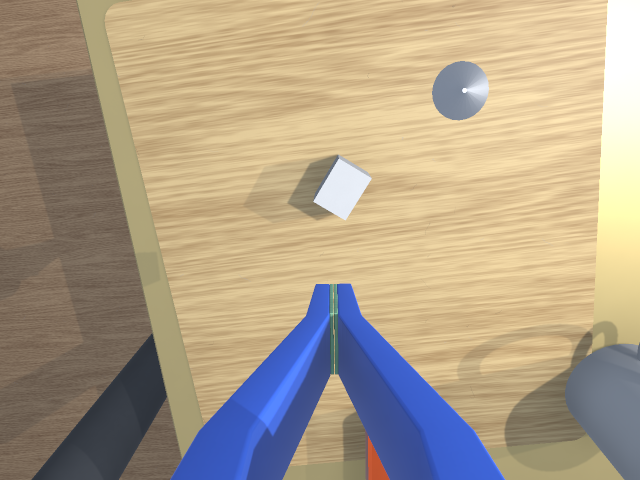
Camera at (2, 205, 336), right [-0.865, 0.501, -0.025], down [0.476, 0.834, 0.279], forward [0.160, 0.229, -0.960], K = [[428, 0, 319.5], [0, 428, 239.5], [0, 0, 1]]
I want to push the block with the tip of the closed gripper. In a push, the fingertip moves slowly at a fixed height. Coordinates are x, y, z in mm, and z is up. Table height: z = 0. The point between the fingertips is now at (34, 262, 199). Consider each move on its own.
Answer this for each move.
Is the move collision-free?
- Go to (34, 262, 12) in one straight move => No
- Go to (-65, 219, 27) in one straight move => Yes
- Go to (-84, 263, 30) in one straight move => Yes
